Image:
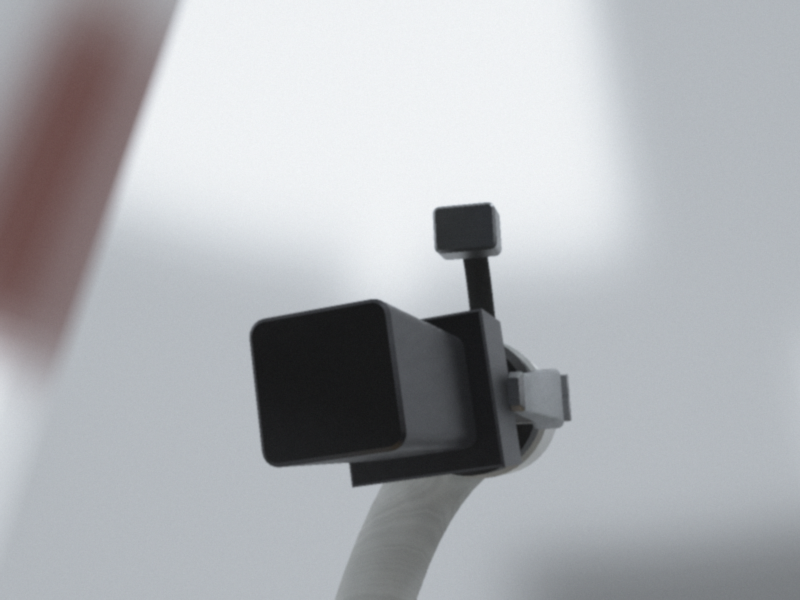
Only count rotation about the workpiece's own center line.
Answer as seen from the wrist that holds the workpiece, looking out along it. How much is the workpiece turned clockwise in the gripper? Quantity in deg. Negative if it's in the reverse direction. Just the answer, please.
5
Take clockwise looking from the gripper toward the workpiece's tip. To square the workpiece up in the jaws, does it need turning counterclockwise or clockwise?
Counterclockwise
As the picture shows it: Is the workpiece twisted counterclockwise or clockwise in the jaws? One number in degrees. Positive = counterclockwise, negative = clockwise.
5
